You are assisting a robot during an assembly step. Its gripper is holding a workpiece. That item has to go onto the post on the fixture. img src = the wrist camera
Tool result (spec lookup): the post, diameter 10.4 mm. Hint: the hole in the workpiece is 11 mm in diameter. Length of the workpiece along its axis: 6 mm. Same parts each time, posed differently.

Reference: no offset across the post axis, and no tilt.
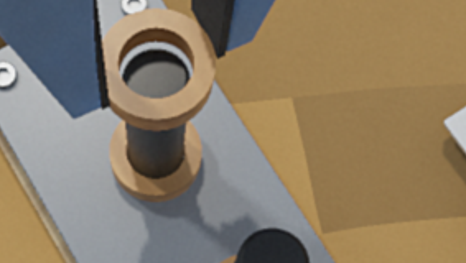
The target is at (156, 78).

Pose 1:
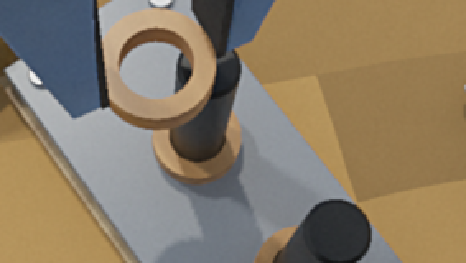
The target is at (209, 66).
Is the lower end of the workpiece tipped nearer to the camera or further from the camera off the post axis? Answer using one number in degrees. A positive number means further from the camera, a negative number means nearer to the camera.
-1
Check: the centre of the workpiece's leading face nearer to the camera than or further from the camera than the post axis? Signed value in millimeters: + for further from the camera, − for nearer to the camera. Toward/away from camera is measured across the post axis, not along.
-5.3
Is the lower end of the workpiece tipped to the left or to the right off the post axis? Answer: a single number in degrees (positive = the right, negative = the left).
+1

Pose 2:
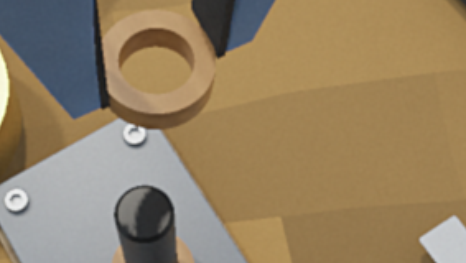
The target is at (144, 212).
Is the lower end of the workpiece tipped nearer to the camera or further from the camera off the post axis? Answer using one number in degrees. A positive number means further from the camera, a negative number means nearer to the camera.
-3
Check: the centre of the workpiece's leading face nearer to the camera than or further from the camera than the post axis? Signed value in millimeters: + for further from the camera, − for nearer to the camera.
+11.0
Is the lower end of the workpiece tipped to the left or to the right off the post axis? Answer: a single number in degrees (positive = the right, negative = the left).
-3

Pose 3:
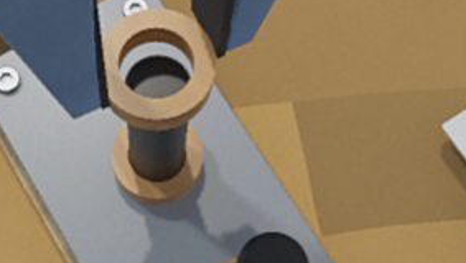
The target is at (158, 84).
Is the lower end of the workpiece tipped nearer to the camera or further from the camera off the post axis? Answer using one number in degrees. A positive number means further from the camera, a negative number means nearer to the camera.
0
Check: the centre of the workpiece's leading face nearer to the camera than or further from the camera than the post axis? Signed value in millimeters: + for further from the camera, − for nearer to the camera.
0.0
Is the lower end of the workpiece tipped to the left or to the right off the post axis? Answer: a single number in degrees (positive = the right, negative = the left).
0

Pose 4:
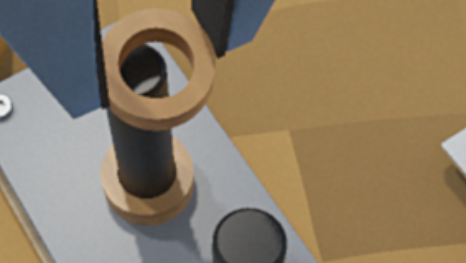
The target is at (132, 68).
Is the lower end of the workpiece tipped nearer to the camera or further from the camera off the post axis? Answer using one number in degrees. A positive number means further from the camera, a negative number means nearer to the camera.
+9
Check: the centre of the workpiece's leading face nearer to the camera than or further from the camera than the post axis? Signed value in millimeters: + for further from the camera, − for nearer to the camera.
-2.6
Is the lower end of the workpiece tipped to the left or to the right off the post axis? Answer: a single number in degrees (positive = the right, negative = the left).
-2
